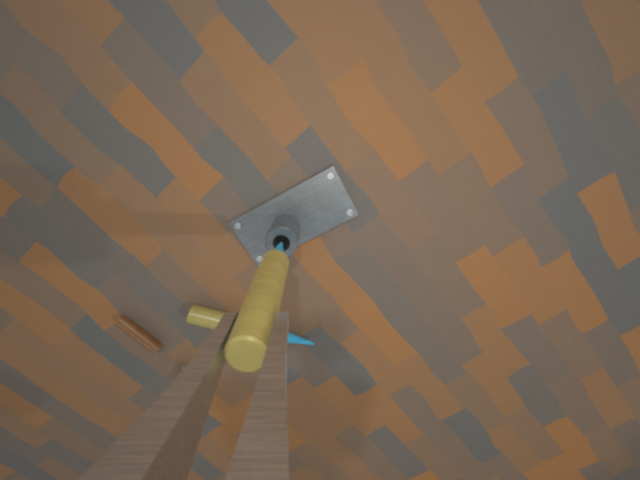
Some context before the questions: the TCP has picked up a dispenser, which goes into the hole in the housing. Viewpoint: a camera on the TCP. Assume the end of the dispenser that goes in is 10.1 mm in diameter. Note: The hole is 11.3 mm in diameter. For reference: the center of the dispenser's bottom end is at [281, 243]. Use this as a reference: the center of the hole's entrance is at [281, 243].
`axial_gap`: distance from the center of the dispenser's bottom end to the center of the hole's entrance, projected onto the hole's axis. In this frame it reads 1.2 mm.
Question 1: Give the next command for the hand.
It's lined up and straight, so slide it straight in.
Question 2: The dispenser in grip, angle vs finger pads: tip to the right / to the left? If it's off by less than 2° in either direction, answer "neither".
neither
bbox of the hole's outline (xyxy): [272, 234, 290, 251]
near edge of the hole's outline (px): [283, 235]
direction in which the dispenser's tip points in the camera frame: [-0.01, -0.35, 0.94]
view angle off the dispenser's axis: 22°
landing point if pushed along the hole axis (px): [281, 242]
